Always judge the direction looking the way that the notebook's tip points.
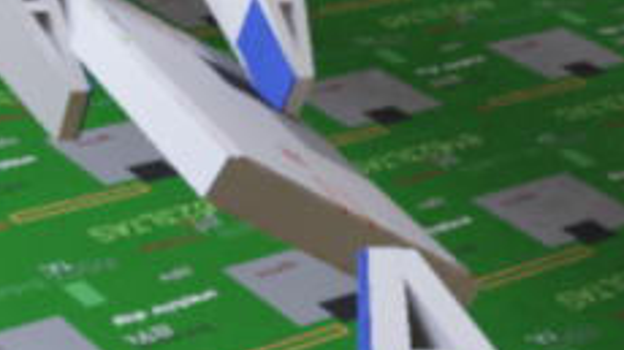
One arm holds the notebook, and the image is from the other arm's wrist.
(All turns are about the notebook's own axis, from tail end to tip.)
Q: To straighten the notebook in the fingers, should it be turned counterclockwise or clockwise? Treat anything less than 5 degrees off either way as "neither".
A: clockwise
